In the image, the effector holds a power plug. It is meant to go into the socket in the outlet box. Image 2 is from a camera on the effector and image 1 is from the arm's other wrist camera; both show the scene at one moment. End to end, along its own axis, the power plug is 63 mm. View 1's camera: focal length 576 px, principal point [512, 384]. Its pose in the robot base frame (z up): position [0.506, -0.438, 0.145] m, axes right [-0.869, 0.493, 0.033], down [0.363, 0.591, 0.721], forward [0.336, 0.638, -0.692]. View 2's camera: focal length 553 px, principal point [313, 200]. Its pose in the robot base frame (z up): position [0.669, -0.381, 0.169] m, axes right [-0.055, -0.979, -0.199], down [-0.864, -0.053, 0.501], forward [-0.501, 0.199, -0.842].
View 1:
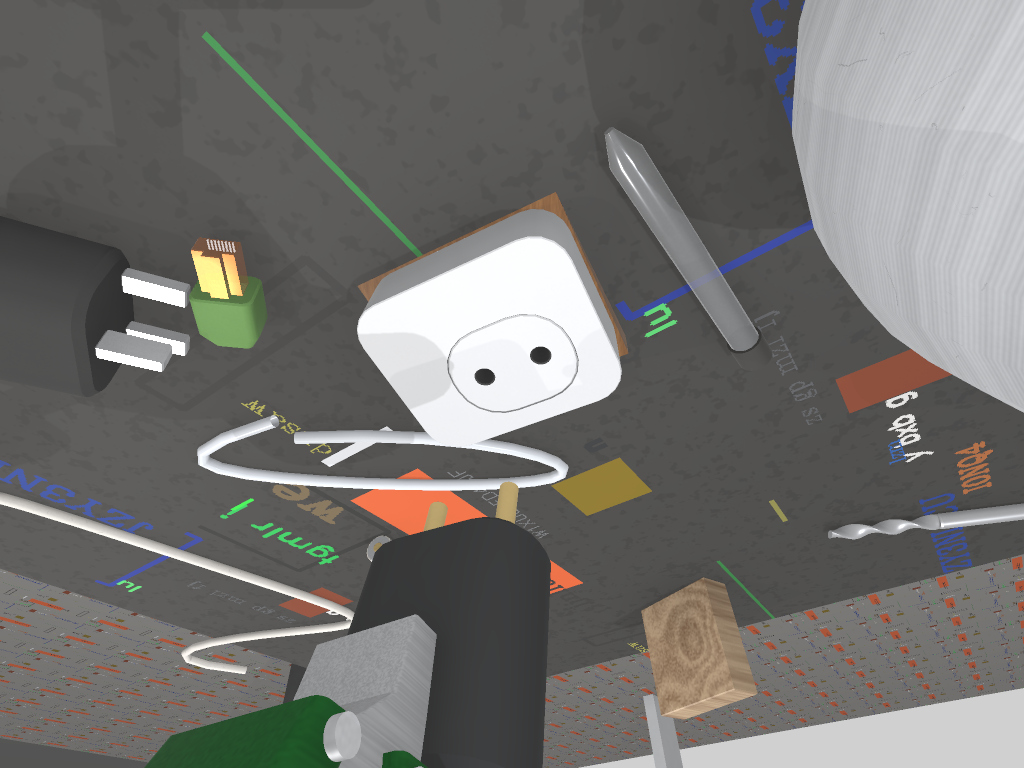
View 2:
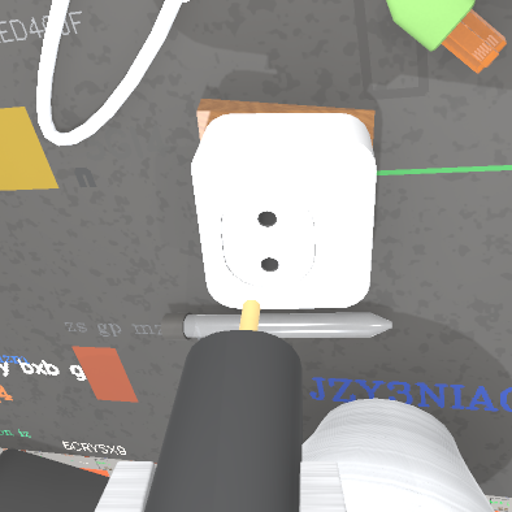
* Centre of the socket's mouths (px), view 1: [512, 366]
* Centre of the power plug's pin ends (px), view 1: [473, 496]
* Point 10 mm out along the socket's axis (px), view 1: [510, 385]
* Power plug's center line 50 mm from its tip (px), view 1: [430, 721]
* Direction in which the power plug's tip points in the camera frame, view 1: [0.09, -0.59, 0.80]
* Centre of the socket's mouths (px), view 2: [268, 242]
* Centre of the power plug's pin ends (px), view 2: [253, 334]
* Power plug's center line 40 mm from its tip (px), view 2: [234, 478]
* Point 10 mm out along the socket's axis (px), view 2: [266, 260]
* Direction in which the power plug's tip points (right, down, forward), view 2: [0.00, -0.48, 0.88]
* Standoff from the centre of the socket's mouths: 50.7 mm
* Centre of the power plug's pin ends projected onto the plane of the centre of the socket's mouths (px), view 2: [267, 225]
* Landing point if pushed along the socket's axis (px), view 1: [491, 374]
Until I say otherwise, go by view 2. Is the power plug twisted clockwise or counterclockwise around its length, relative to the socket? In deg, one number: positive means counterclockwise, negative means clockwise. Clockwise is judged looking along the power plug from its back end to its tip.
0
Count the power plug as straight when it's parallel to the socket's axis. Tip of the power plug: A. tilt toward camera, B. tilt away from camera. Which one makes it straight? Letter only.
A
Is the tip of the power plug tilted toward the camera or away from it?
away
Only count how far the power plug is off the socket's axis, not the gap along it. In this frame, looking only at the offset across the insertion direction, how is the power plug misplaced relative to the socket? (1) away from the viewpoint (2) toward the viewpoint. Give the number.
2
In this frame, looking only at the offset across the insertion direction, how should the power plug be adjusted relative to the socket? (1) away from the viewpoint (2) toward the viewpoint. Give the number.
1
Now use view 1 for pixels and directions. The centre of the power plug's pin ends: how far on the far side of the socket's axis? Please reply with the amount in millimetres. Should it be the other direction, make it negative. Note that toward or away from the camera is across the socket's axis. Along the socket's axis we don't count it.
3.8
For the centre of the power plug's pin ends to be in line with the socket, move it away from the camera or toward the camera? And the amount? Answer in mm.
Toward, 3.8 mm
